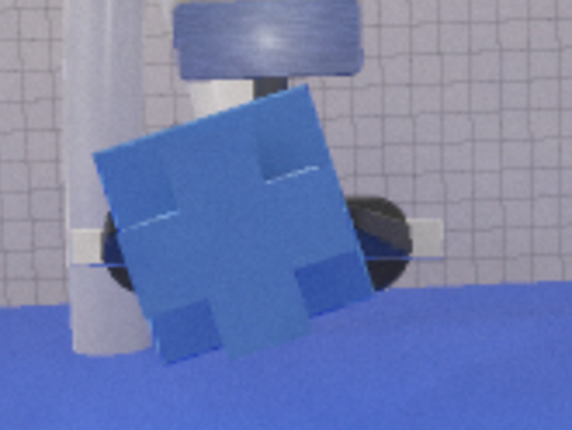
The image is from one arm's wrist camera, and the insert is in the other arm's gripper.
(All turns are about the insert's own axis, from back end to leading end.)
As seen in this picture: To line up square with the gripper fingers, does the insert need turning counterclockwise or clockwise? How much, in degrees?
17° clockwise
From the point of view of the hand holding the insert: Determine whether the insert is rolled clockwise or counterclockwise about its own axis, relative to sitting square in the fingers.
clockwise
